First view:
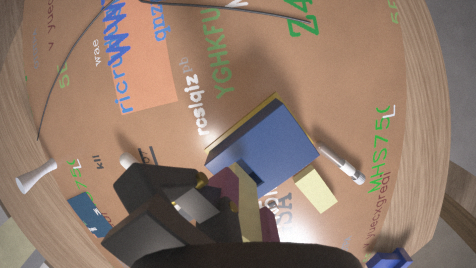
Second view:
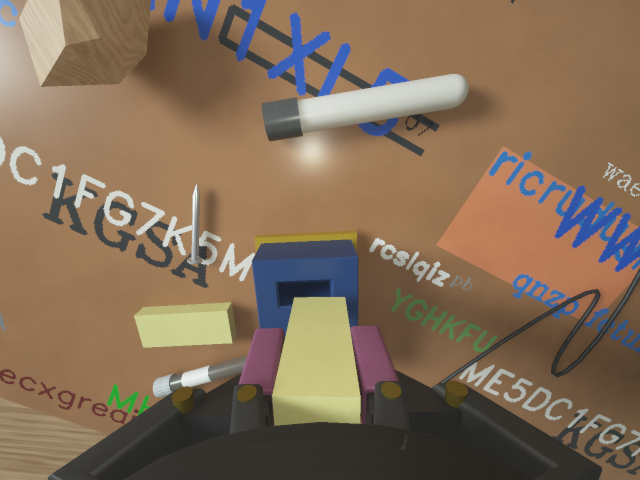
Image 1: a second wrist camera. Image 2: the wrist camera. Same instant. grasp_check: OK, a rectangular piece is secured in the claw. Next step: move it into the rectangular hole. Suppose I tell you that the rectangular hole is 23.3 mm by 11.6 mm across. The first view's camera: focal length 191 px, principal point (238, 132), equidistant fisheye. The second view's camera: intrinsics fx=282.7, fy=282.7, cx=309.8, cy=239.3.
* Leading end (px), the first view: (240, 176)
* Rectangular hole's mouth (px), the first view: (245, 175)
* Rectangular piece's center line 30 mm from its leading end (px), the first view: (240, 211)
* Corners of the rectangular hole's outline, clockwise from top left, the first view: (227, 168), (241, 158), (263, 182), (249, 191)
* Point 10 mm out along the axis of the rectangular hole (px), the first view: (246, 183)
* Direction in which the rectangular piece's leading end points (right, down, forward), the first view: [0.01, -0.36, 0.93]
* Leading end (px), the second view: (319, 307)
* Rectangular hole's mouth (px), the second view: (305, 294)
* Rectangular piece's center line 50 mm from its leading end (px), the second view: (316, 411)
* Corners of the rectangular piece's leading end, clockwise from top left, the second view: (294, 297), (345, 297), (345, 316), (295, 316)
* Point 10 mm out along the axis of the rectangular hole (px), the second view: (304, 306)
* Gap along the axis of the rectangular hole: 10 mm
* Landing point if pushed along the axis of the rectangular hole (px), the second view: (319, 295)
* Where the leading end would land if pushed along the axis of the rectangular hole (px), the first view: (240, 169)
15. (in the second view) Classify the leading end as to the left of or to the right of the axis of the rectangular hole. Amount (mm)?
Right, 6 mm
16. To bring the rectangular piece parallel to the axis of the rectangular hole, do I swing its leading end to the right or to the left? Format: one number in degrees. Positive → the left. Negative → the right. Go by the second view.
2
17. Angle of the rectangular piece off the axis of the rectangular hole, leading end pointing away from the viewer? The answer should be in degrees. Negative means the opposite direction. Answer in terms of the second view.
2
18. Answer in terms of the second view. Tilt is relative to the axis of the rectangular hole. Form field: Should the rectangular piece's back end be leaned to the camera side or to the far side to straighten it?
The back end should be leaned 2° to the far side.
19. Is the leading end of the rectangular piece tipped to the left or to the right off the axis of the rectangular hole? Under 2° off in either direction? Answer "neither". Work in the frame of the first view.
neither
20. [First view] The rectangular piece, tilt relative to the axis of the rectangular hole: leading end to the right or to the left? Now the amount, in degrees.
0°
